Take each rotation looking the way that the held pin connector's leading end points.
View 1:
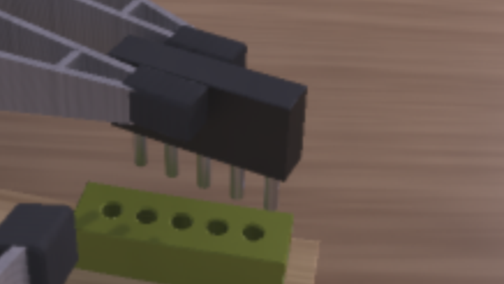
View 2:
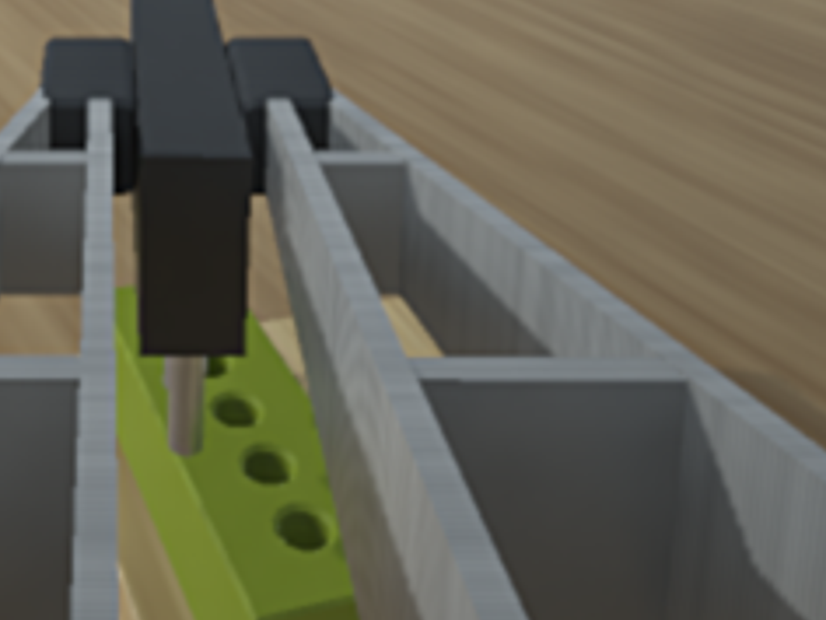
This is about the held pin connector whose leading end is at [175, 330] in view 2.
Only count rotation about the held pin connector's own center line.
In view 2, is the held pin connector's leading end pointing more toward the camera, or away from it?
Away
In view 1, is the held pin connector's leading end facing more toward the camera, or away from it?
Away
